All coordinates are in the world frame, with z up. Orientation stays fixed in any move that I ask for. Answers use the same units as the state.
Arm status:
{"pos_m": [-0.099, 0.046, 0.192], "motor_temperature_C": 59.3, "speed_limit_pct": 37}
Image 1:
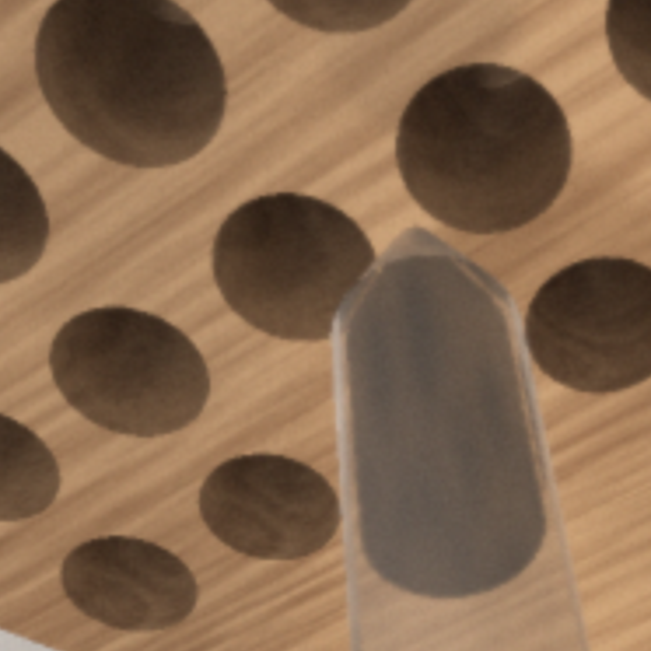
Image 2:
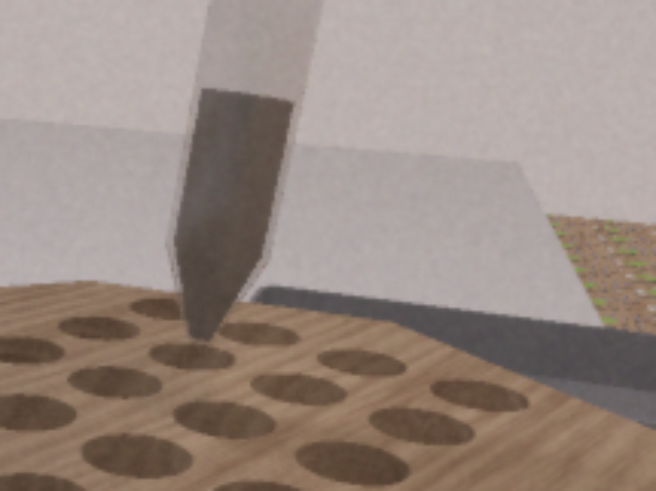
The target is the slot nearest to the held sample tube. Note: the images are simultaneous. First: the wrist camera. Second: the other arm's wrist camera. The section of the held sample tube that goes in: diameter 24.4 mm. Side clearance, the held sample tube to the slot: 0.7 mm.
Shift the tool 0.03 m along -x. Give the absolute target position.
[-0.129, 0.046, 0.192]
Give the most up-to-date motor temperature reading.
59.3 C
